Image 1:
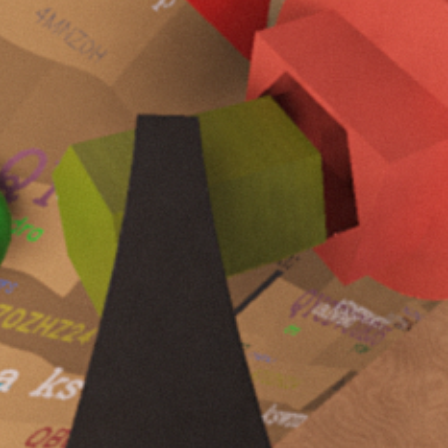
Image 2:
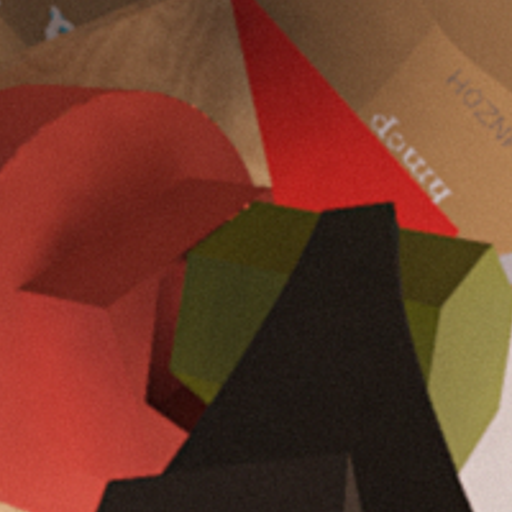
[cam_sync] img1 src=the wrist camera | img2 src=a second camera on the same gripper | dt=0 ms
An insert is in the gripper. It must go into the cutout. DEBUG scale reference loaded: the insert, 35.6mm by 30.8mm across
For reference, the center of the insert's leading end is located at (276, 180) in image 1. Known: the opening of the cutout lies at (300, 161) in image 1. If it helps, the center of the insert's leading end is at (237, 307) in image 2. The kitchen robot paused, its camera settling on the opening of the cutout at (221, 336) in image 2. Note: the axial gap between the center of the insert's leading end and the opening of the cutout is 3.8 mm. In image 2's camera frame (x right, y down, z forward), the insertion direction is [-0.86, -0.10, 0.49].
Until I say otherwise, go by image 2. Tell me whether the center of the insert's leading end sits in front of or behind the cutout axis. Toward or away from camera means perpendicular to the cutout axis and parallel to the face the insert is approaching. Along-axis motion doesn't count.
in front

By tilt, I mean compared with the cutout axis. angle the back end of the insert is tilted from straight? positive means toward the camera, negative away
-5°

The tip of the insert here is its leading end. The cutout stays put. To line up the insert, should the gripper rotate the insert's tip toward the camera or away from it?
Rotate the tip 5° away from the camera.

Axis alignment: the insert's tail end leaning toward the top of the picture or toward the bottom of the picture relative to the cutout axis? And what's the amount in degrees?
down, 2°

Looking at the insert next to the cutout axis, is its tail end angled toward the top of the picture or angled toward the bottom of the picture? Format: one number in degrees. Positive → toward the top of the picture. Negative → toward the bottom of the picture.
-2
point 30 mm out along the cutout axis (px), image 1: (169, 213)
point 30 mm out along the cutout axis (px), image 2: (374, 368)
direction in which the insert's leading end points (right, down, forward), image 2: [-0.89, -0.15, 0.43]
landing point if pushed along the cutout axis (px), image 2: (220, 304)
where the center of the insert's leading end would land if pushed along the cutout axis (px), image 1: (291, 174)

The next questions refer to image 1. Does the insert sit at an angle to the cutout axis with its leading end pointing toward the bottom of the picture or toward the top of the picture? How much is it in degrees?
down, 5°

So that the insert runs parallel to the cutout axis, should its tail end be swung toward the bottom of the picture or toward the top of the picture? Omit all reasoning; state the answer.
down

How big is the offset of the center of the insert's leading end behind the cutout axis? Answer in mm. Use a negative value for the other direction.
5.2

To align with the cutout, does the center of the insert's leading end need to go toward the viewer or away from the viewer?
toward
